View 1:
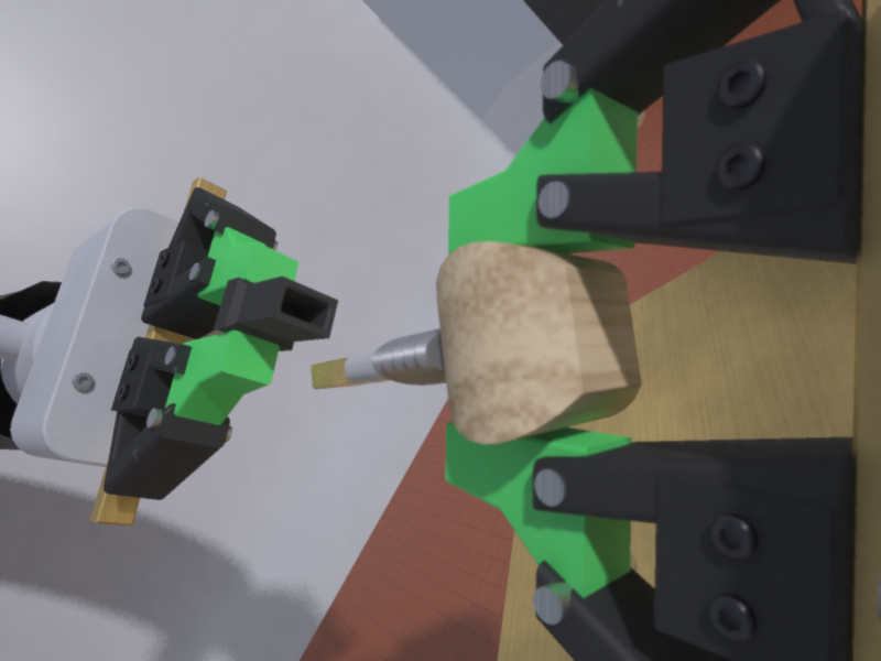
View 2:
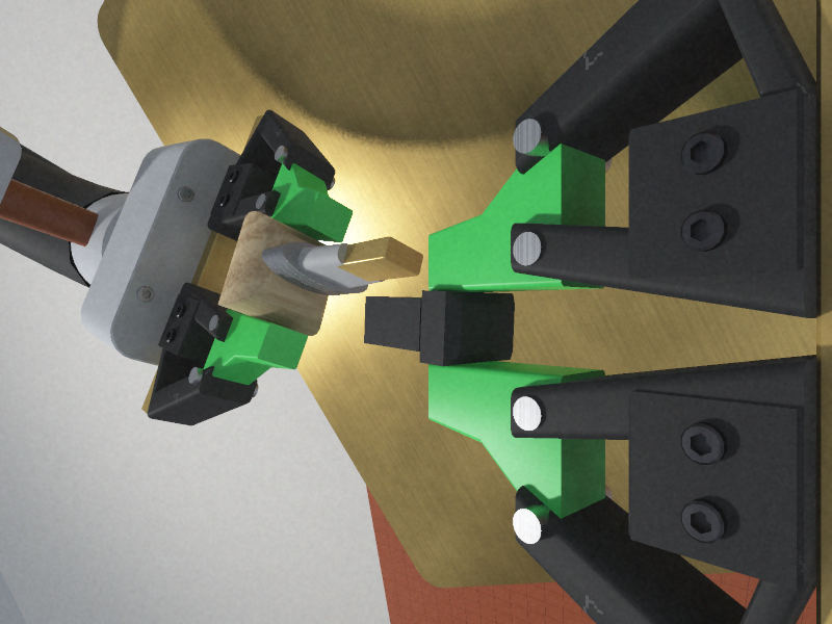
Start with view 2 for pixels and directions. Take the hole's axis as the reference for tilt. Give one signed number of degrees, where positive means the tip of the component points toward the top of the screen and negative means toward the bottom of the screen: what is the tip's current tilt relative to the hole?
5
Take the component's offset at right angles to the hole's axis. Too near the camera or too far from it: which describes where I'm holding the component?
Too far from it.
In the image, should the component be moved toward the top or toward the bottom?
Bottom
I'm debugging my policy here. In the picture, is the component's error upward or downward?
Upward
